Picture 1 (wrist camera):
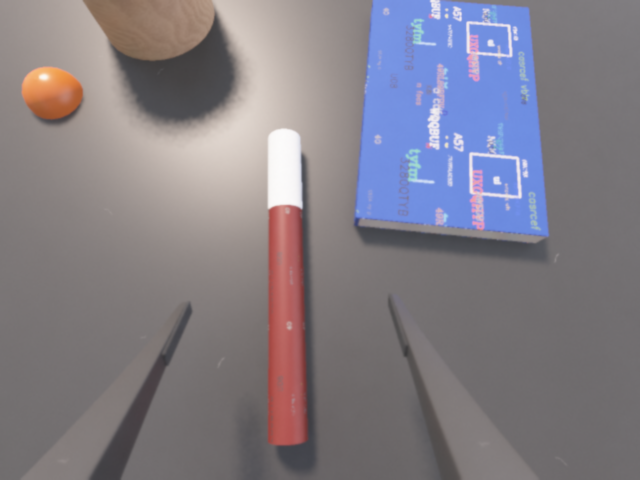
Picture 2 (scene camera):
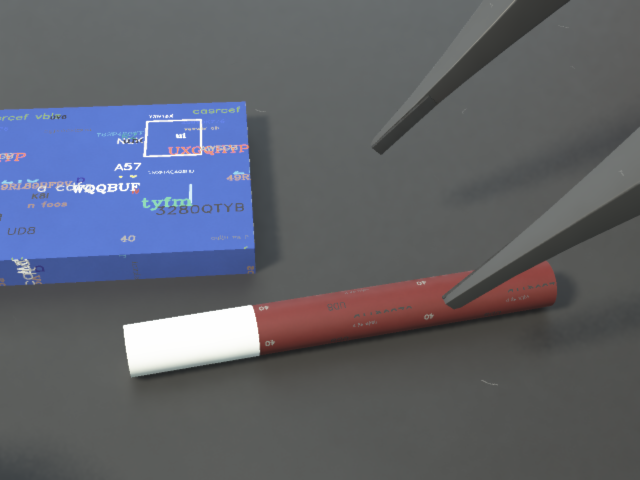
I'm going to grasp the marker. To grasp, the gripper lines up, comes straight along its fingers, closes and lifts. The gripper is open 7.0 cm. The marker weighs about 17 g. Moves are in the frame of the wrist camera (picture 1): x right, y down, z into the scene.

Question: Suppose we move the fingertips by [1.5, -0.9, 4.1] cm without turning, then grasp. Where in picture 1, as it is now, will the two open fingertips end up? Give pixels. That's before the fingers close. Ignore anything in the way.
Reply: [255, 270] and [404, 265]

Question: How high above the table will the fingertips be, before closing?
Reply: 0.6 cm

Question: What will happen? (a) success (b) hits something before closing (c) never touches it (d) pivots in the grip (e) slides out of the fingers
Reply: a

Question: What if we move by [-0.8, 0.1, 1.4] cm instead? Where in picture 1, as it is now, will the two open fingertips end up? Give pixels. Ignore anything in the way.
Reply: [183, 301] and [360, 295]

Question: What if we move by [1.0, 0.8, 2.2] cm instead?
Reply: [233, 316] and [401, 310]

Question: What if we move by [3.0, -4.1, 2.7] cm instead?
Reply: [283, 199] and [445, 194]

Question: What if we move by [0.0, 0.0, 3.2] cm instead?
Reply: [217, 292] and [374, 287]

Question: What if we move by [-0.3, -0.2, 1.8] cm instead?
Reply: [200, 292] and [372, 286]

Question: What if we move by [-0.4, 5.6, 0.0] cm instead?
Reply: [179, 463] and [376, 455]

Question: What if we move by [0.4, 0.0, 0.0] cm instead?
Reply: [202, 306] and [399, 299]
